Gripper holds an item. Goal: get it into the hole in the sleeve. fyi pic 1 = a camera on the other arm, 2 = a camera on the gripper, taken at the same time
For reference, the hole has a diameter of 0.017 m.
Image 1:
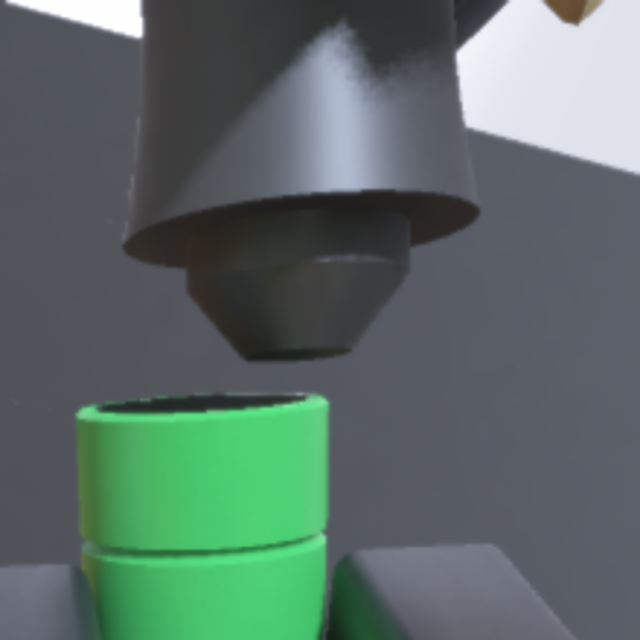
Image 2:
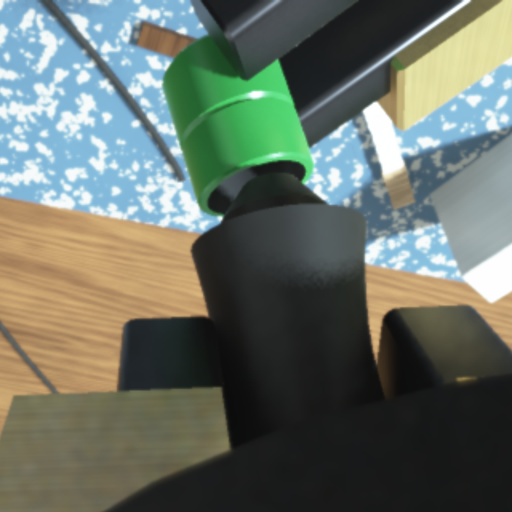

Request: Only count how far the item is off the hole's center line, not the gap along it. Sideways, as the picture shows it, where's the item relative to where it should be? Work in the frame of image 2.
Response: Too far right

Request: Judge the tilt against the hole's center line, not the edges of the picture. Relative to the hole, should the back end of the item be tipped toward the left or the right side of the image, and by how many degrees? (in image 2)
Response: Toward the right side, 9.6 degrees

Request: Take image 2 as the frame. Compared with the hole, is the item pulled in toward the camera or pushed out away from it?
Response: Pulled in

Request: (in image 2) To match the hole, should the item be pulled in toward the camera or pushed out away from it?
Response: Pushed out
